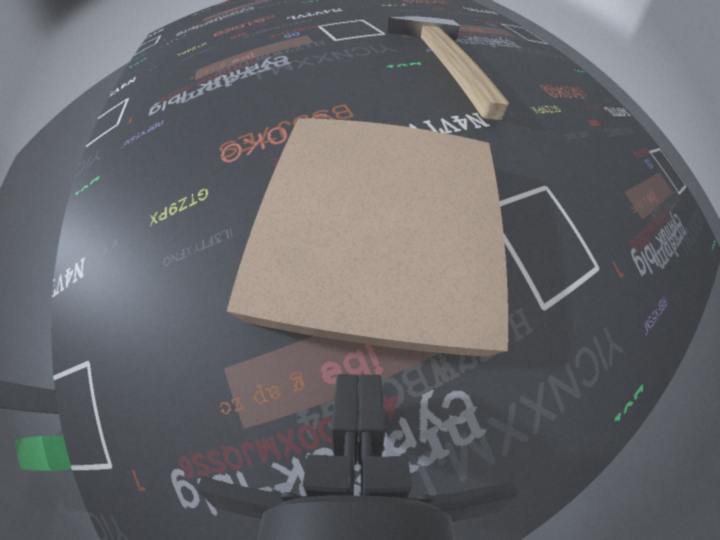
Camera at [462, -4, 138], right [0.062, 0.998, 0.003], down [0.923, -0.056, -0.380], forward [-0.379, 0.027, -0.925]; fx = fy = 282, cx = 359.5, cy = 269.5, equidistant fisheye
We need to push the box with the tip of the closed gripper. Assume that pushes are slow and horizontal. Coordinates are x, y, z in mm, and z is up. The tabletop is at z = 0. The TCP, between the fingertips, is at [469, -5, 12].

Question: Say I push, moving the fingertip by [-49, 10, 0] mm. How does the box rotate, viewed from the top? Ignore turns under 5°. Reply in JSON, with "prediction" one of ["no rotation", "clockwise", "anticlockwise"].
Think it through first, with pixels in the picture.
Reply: The push goes from [358, 395] to [374, 287].
In the picture, it goes mostly up.
The center of mass is at [382, 218].
The push's line passes through the center of mass.
Pushing up, through the center of mass, slides it with almost no turn.
Answer: {"prediction": "no rotation"}
